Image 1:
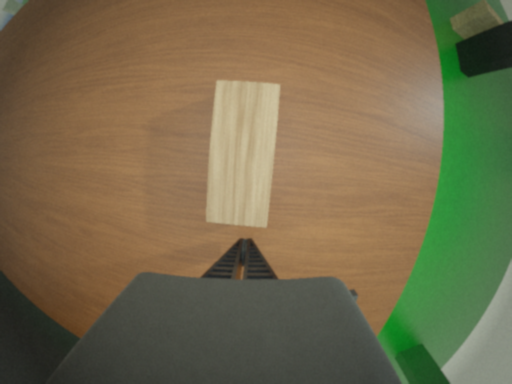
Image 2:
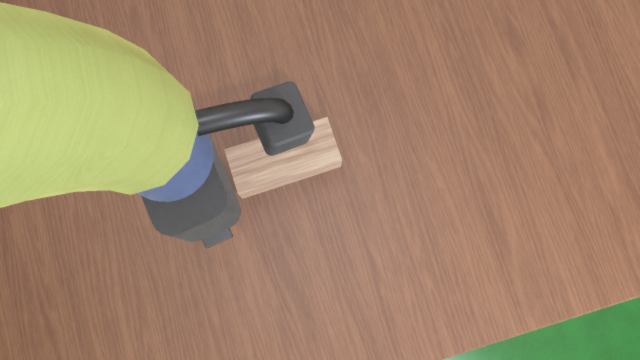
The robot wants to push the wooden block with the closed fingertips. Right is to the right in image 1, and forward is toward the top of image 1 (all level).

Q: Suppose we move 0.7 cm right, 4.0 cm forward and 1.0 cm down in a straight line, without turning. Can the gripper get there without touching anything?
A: No.
